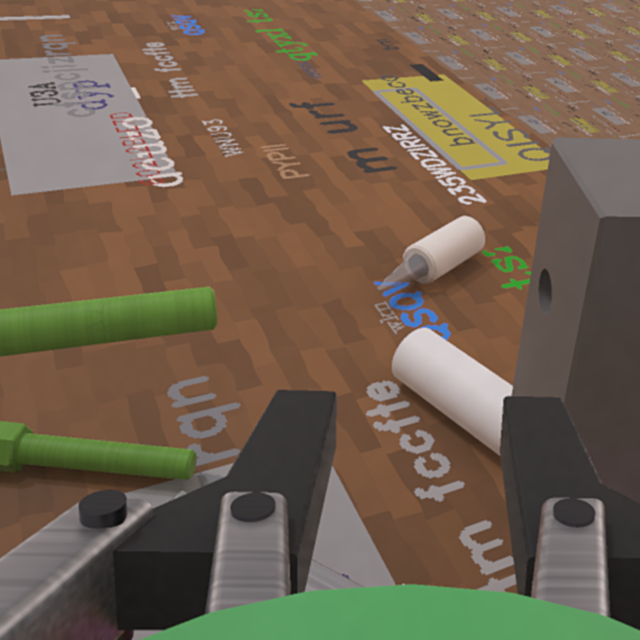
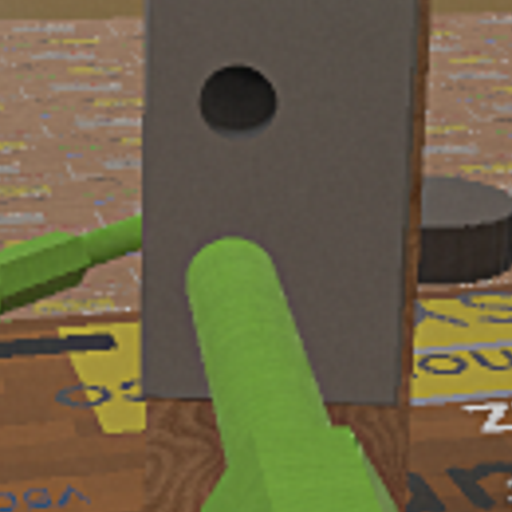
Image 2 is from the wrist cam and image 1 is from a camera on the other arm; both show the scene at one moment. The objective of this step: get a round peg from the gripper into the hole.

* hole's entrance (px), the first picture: (545, 291)
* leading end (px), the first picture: (215, 307)
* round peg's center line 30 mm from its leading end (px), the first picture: (42, 328)
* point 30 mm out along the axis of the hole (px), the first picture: (406, 293)
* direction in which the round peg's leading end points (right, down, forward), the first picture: [0.92, -0.08, 0.37]
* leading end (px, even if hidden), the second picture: (230, 277)
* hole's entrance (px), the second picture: (238, 102)
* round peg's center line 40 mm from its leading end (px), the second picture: (283, 456)
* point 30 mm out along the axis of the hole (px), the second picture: (220, 166)
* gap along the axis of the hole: 67.8 mm
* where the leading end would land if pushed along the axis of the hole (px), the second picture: (267, 104)
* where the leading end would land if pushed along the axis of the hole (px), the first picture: (549, 301)
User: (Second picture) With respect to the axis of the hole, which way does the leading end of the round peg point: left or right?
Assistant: left
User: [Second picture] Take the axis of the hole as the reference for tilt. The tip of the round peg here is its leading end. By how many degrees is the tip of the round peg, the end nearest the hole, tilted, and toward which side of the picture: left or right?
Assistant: 10° to the left
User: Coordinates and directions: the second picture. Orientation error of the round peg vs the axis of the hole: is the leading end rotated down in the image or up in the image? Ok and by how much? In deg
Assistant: up, 1 degree
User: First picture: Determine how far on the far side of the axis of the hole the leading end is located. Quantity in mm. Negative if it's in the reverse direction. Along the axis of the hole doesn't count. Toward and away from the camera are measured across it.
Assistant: -3.1
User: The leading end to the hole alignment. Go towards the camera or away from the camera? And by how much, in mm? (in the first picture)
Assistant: away, 3.1 mm
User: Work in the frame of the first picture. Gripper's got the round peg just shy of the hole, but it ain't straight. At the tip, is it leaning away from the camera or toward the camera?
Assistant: Away
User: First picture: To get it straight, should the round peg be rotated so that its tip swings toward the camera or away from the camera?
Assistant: Toward the camera
